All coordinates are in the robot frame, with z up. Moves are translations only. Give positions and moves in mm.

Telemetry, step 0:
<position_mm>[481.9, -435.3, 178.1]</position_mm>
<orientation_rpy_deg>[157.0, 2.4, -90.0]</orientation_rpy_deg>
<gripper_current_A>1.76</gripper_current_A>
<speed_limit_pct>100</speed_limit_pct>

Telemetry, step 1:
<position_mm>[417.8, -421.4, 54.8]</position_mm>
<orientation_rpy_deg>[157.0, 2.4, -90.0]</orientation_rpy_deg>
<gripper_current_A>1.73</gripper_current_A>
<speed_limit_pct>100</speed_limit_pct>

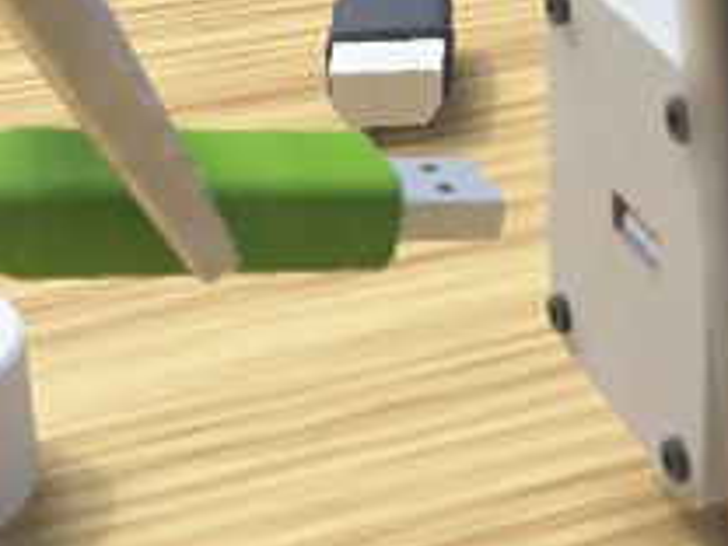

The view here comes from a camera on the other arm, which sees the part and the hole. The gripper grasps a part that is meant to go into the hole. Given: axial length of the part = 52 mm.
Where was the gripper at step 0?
[481.9, -435.3, 178.1]

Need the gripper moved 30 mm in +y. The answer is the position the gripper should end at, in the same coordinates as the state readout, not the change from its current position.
[417.8, -391.4, 54.8]
